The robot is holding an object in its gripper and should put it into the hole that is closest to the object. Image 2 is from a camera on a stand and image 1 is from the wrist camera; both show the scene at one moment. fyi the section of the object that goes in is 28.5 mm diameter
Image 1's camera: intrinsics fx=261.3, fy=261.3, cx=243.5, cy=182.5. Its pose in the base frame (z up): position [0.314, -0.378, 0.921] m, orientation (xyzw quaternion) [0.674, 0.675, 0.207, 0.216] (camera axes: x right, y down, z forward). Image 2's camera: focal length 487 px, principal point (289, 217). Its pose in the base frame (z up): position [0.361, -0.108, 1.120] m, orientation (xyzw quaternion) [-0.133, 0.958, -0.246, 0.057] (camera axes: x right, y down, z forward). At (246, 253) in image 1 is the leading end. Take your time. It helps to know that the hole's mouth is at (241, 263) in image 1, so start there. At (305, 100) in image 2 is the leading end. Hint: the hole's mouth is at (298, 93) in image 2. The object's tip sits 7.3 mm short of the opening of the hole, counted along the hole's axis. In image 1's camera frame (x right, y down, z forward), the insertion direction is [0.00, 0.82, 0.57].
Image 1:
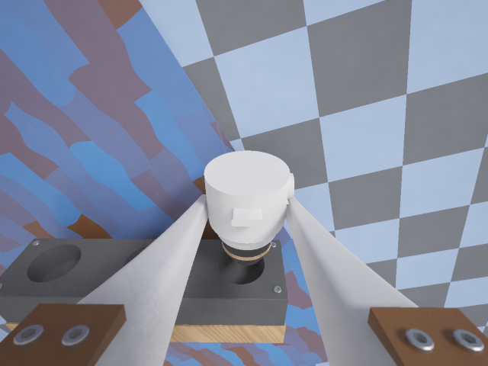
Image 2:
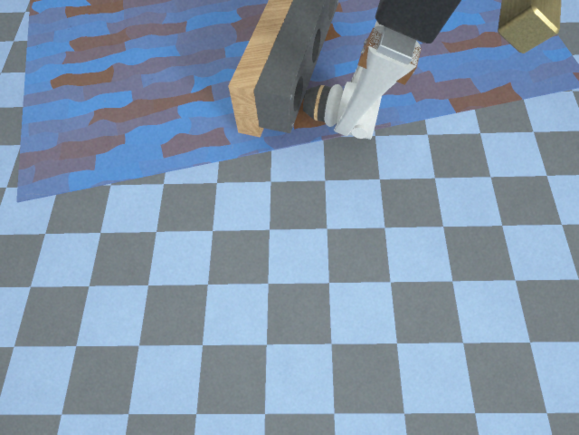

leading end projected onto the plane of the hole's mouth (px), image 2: (297, 98)
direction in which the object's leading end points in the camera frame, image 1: [0.00, 0.82, 0.57]

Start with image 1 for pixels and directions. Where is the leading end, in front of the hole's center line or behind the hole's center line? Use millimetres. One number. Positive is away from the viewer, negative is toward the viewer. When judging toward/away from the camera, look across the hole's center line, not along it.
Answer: 2

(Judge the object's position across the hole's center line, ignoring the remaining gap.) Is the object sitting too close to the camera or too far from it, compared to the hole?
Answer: Too far

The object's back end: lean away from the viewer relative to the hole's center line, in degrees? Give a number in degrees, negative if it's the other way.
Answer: 0
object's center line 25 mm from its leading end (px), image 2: (335, 105)
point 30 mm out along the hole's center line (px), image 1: (240, 228)
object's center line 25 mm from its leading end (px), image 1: (246, 223)
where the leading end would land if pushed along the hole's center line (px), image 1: (246, 261)
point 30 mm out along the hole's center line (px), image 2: (333, 100)
